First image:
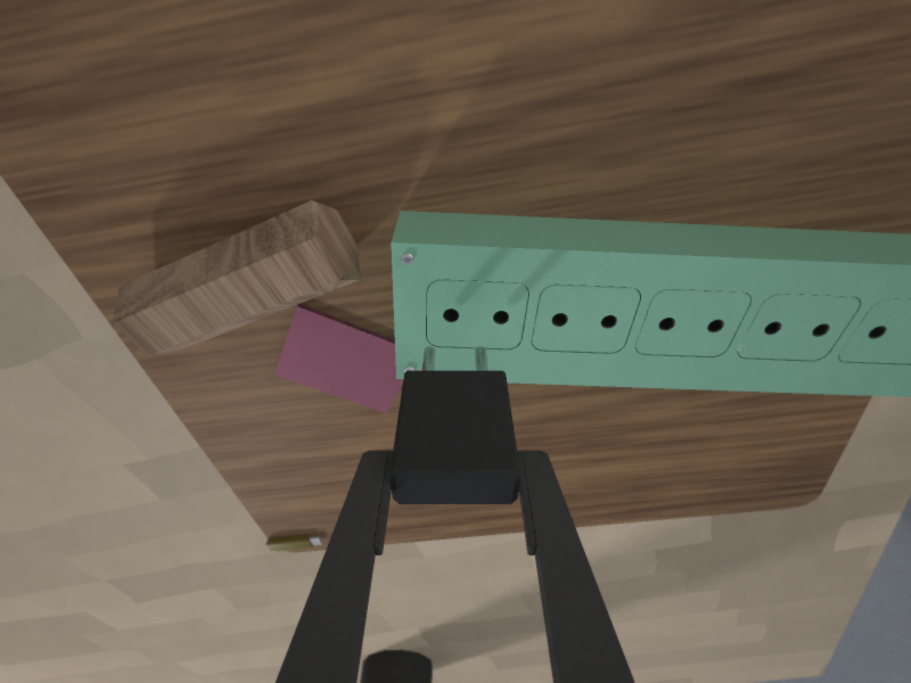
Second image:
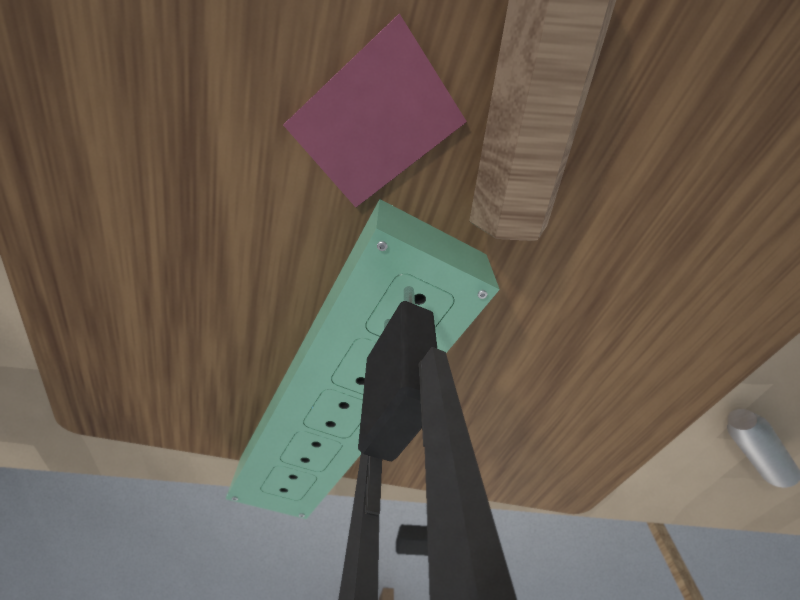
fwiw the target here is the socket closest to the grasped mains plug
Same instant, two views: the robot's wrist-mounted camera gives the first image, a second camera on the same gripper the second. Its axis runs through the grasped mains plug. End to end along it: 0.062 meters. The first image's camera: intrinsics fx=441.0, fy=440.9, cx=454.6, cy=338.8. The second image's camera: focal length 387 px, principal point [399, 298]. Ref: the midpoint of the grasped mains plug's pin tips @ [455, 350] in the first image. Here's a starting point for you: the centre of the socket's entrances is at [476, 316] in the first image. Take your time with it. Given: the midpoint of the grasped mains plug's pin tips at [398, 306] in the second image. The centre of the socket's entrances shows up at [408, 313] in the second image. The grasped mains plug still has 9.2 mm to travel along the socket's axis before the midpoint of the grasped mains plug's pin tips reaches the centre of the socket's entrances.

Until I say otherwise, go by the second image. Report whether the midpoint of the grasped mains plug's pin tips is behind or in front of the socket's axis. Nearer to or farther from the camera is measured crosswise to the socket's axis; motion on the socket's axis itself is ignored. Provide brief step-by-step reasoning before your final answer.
The second image: tip at [398, 306], socket at [408, 313]
The first image: tip at [455, 350], socket at [476, 316]
Let g be the gap along the axis, d the offset away from the second image's camera, and s the offset to the right in the second image
s ≈ -4.4 mm
In the second image it looks -3.3 mm out along the axis: 0.61 g + 0.79 d + 0.02 s = -3.3
In the first image it looks 11.9 mm out along the axis: 0.54 g - 0.32 d - 0.78 s = 11.9
Solving: g = 9.1 mm, d = -11.1 mm
Answer: In front

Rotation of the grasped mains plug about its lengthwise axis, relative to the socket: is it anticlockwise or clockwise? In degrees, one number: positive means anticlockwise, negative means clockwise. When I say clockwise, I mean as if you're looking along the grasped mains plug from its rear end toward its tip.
3

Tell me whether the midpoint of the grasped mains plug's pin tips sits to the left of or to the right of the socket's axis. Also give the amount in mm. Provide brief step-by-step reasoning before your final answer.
Tip at [398, 306], socket at [408, 313]
Gap along the axis ≈ 9.2 mm
Pushed straight in, it lands at [398, 294]
Its miss has a component of 9.8 px to the left
Scale that way ≈ 2.21 px/mm
Offset = 9.8 / 2.21 = 4.4 mm
Answer: Left, 4.4 mm

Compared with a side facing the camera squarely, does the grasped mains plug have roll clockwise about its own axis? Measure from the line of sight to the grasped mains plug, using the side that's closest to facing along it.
Yes

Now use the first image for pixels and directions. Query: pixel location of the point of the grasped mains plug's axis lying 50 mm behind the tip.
[455, 456]

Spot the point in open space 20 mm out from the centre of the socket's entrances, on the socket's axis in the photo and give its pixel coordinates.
[478, 348]

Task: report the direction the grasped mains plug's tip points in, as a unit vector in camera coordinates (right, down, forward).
[0.00, -0.58, 0.82]

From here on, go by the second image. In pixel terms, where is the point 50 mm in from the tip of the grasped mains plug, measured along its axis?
[398, 399]

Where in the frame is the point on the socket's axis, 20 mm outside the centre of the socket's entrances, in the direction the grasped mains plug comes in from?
[409, 343]

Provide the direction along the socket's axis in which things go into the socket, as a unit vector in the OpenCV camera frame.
[0.00, -0.58, 0.82]

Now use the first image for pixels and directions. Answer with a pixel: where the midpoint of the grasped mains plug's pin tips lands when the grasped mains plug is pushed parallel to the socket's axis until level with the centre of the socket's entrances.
[455, 336]

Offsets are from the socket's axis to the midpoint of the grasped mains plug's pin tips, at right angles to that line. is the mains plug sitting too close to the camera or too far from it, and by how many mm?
too far from the camera, 8.7 mm

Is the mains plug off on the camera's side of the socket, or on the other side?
the other side

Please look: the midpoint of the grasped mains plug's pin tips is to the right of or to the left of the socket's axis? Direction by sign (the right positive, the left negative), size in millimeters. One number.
-8.3
